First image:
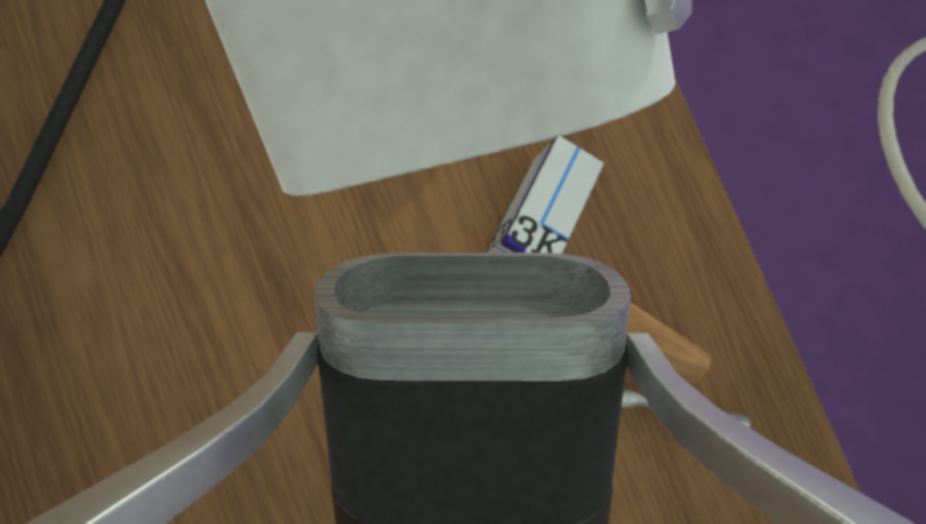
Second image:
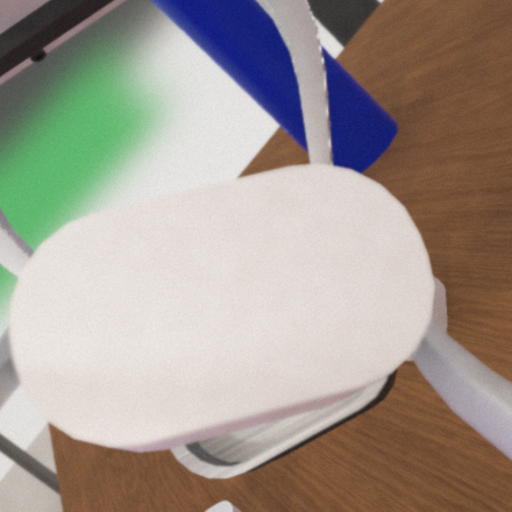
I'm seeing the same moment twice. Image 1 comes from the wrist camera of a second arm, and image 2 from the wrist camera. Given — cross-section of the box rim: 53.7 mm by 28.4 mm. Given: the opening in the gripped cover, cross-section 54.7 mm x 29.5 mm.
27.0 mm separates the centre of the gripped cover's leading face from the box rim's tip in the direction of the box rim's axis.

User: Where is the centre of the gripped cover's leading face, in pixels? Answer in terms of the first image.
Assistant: [467, 136]
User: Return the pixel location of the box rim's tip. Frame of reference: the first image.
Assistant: [471, 283]
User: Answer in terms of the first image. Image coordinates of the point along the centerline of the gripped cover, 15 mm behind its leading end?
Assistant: [437, 29]
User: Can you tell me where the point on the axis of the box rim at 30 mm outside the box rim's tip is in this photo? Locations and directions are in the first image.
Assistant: [472, 107]
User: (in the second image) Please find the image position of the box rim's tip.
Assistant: [268, 379]
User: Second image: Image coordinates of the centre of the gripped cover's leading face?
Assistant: [222, 338]
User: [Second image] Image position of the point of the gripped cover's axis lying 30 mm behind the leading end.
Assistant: [222, 297]
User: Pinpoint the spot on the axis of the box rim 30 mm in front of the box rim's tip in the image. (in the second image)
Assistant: [234, 375]
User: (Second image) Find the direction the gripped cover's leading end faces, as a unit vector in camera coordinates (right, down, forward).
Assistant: [0.01, 0.34, 0.94]
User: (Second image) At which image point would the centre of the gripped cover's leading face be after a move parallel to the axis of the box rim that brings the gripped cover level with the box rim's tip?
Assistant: [255, 348]
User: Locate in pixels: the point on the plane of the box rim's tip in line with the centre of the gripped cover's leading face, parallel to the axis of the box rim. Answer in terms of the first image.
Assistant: [468, 302]
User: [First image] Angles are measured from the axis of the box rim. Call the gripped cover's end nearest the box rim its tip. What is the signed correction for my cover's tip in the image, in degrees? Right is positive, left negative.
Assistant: -16°
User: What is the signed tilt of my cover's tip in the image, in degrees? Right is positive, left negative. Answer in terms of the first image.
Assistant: 16°
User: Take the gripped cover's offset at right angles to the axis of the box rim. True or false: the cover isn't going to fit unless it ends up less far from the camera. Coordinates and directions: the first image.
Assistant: False
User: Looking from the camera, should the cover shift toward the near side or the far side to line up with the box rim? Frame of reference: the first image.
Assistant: Far side
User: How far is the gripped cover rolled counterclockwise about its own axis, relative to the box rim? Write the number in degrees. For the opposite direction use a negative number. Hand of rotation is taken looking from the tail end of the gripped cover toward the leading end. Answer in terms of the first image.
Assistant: -13
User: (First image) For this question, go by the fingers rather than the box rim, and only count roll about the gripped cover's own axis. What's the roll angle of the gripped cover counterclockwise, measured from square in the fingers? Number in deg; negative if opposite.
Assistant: 14
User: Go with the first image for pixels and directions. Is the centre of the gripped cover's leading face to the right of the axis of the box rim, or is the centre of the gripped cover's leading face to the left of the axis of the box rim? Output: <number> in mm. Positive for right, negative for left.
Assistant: -0.6
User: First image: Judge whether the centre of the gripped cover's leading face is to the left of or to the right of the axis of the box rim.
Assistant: left
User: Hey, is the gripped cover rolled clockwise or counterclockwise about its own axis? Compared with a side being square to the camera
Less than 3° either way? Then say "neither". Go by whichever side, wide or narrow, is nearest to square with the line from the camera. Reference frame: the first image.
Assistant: clockwise
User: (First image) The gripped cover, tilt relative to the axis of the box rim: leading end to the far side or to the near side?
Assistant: near side
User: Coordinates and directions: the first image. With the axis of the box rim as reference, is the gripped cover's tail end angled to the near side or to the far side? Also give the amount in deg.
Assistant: far side, 2°
